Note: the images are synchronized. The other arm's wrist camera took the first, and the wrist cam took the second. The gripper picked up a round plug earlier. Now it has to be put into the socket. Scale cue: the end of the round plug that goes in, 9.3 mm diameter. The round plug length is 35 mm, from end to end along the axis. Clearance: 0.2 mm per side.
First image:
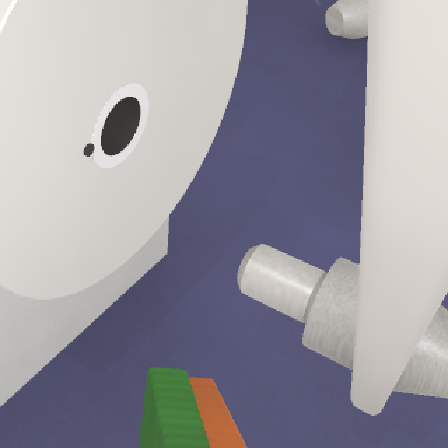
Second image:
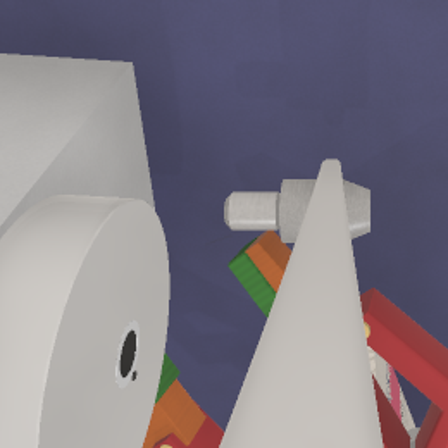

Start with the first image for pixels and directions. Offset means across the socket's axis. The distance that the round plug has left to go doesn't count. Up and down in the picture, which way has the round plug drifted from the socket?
Down
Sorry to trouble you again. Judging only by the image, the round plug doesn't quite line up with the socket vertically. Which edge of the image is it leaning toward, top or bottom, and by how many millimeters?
Bottom, 10.9 mm
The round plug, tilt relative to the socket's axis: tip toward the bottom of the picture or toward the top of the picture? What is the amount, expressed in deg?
down, 3°
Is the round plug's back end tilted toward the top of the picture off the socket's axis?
yes
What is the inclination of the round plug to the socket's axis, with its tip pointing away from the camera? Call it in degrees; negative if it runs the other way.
-3
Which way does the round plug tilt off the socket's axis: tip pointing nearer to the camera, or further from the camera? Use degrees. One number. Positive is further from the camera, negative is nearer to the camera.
-3
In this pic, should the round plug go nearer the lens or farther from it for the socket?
Nearer
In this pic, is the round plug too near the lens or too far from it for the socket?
Too far
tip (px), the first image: (245, 264)
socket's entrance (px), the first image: (121, 126)
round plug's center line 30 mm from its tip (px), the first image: (424, 348)
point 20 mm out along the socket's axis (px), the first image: (235, 179)
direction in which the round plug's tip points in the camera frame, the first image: [-0.79, -0.32, 0.53]
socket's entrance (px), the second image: (128, 353)
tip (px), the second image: (227, 210)
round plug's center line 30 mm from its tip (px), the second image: (348, 210)
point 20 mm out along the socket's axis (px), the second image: (222, 358)
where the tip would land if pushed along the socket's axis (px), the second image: (162, 207)
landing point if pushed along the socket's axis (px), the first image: (171, 225)
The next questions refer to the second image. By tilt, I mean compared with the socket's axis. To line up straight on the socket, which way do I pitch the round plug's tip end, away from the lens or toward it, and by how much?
Toward the lens, 3°
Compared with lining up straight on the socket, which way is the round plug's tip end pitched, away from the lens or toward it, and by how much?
Away from the lens, 3°
